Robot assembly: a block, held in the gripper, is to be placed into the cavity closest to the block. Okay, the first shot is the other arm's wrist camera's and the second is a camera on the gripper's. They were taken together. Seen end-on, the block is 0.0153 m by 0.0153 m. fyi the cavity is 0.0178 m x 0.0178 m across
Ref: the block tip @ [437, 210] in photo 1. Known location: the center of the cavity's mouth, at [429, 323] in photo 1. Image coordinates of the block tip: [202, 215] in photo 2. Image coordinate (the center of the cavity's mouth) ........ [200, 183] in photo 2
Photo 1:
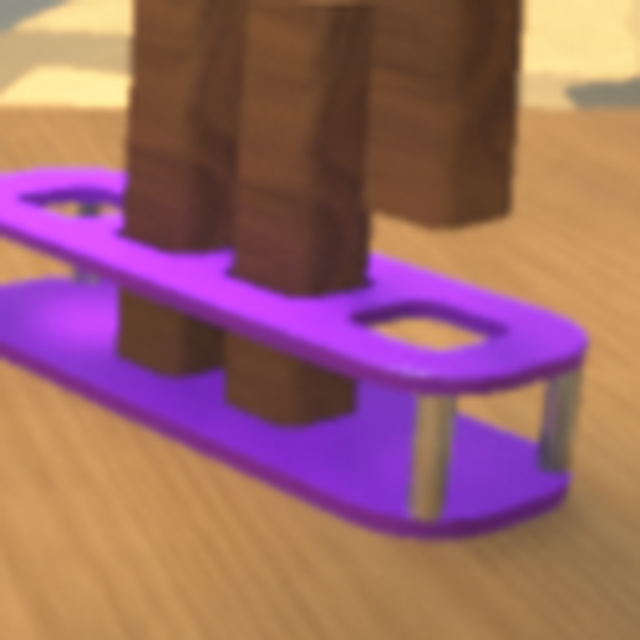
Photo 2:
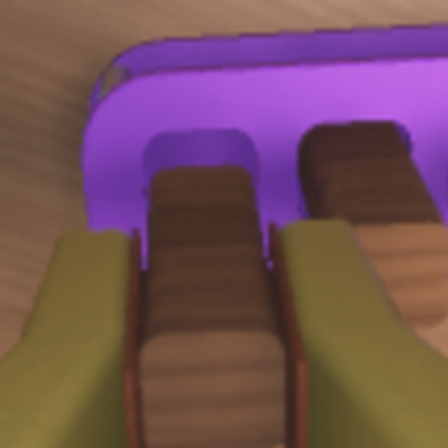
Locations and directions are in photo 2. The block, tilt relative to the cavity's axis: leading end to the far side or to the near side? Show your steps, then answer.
If it were straight, the block would be seen about 21° from end-on
It's seen about 19° from end-on
Its rear end leans 21 - 19 = 2° to the near side, so its leading end points to the far side
Answer: far side

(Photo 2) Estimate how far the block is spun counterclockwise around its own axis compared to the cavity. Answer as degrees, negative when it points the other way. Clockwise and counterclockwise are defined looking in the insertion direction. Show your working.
Across its leading end, its midline runs from [151, 218] to [254, 213]
Matched to the cavity, that would run from [151, 218] to [254, 213]
So it's rolled about 0°
Answer: 0

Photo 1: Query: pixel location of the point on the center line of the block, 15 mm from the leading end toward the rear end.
[444, 96]

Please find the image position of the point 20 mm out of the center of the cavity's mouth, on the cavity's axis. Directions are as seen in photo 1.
[443, 173]

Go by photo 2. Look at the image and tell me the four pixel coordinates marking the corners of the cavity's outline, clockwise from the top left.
[140, 132], [256, 126], [258, 233], [148, 239]

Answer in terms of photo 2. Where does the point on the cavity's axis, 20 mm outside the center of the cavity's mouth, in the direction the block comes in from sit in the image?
[203, 231]

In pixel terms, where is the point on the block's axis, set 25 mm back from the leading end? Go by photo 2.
[206, 278]

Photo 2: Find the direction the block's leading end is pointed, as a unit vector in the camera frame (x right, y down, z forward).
[0.00, -0.48, 0.88]

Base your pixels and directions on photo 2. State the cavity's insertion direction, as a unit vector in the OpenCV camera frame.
[-0.01, -0.51, 0.86]

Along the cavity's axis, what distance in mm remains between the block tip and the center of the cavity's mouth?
15.2 mm

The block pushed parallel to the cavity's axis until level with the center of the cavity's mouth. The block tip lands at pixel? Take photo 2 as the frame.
[200, 180]

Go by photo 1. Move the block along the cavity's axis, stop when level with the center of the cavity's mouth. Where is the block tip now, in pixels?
[426, 324]
